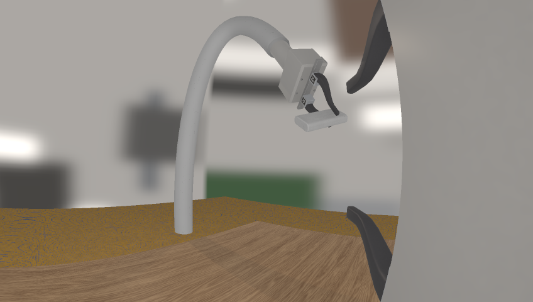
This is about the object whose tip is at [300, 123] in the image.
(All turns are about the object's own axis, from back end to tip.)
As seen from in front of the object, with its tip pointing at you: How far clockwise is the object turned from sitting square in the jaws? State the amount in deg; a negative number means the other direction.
-26.8

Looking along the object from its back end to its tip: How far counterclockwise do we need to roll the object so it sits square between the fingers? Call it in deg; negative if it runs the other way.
26.8

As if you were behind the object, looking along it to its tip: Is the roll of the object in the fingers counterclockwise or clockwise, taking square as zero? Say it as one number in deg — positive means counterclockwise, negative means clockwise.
-26.8

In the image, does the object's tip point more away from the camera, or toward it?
toward

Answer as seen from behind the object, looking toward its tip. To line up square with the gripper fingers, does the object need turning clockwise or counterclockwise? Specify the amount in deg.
26.8° counterclockwise
